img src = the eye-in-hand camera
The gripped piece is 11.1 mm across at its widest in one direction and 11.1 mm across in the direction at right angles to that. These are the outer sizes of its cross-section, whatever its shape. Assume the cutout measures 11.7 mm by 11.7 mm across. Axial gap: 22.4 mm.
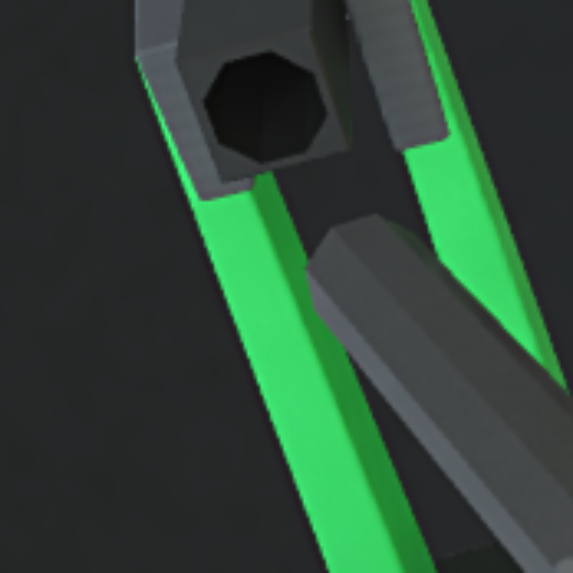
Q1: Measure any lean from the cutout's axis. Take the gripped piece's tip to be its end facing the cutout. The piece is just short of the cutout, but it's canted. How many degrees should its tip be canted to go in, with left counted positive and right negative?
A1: -19°
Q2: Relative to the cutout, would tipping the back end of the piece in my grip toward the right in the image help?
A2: No
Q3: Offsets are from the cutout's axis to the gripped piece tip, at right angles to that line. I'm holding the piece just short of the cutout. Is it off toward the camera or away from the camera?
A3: It's off away from the camera.
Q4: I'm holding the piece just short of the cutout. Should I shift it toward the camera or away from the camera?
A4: I should shift it toward the camera.
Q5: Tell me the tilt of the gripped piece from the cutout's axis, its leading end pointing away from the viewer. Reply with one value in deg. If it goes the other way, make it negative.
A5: 4
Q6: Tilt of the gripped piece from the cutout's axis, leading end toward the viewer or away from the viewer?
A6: Away
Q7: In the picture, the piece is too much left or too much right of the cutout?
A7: Too much right
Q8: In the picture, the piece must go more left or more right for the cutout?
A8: More left
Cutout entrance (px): (265,108)
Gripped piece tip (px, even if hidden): (361,268)
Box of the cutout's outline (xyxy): [205, 52, 325, 162]
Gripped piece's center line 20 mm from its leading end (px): (440,357)
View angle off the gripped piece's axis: 31°
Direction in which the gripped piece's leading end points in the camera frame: [-0.48, -0.46, 0.74]
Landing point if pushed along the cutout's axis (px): (356,168)
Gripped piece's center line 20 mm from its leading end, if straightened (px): (366,375)
